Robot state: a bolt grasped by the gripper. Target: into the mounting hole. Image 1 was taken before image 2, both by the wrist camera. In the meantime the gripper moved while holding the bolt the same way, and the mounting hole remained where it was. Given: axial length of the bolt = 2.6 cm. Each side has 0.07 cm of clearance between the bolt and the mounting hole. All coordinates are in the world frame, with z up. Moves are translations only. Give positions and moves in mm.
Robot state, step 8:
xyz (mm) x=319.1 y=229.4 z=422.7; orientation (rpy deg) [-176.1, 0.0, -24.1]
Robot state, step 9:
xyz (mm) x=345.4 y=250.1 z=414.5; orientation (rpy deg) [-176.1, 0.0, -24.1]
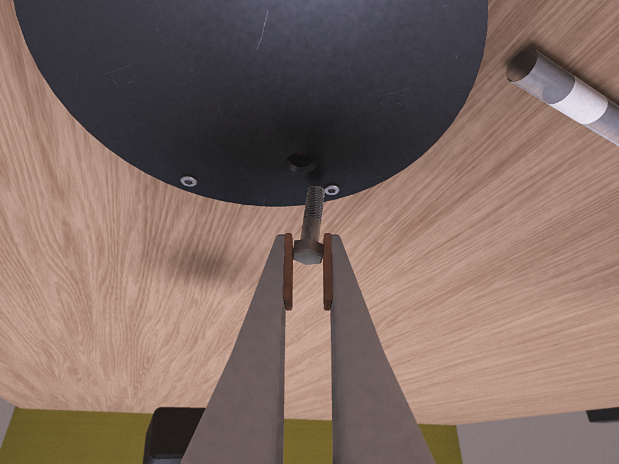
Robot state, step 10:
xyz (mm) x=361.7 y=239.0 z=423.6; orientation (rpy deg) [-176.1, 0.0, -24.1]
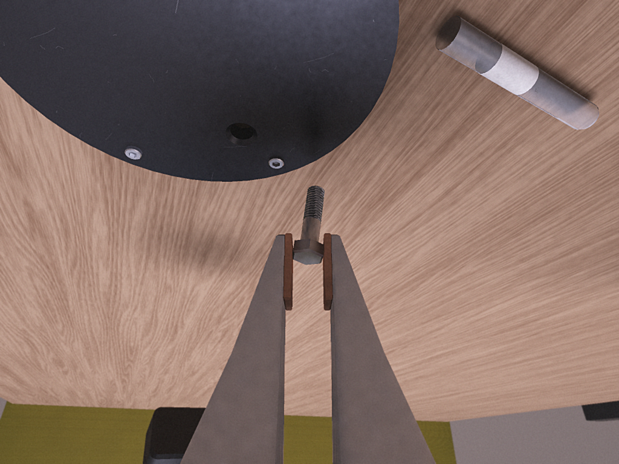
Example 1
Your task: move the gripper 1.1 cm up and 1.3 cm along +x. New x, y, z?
x=374.7 y=239.0 z=434.6

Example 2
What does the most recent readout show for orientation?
[-176.1, 0.0, -24.1]
